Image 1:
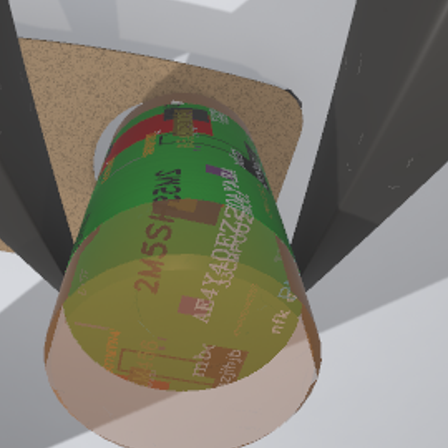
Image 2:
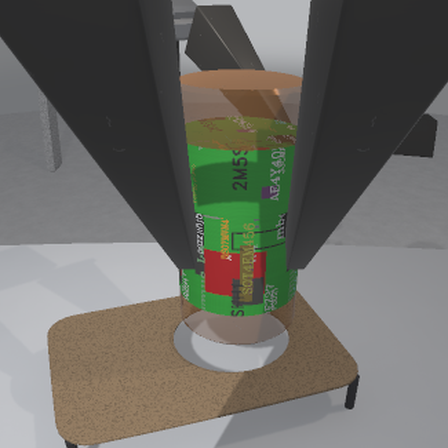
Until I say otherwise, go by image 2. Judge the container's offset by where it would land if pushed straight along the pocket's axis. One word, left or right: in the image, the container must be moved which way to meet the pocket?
left

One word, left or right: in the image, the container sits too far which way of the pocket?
right

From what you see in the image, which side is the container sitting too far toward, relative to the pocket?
The right

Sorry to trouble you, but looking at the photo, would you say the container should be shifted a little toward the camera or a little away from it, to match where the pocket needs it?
toward
